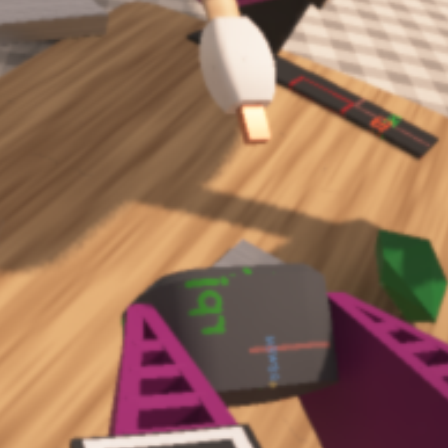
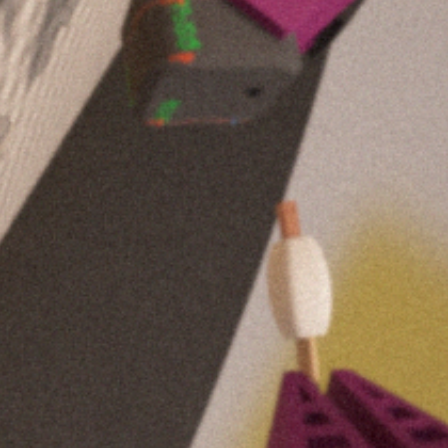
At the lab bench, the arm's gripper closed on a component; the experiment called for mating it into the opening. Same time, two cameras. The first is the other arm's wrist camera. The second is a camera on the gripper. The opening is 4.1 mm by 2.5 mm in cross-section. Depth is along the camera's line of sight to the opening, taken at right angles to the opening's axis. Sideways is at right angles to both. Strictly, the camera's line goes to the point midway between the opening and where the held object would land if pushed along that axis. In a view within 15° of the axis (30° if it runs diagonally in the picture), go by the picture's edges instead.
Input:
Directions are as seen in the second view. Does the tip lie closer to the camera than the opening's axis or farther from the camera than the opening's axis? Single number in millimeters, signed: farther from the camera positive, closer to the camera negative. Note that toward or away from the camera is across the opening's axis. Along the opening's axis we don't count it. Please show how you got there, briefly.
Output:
The second view: tip at (285, 203), opening at (252, 93)
The first view: tip at (257, 142), opening at (244, 275)
Let g be the gap along the axis, d the offset away from the second view's camera, and s the offset to the right in the second view
s ≈ 2.1 mm
In the second view it looks 16.3 mm out along the axis: 0.93 g + 0.37 d = 16.3
In the first view it looks 5.1 mm across the axis (right is positive): -0.66 d + 0.75 s = 5.1
Solving: g = 19.7 mm, d = -5.3 mm
=> -5.3

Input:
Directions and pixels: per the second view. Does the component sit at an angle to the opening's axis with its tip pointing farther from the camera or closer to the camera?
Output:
closer

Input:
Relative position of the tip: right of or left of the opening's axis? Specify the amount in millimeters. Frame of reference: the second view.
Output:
right, 2.1 mm

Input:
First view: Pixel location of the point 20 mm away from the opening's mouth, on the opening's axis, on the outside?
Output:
(222, 139)

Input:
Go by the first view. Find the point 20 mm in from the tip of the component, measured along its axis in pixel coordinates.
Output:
(224, 21)

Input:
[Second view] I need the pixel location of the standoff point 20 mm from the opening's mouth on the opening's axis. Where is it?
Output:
(273, 215)

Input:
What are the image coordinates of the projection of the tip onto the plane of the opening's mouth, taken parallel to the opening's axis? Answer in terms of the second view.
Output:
(262, 78)

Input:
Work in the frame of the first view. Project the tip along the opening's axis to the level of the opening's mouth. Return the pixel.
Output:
(280, 274)
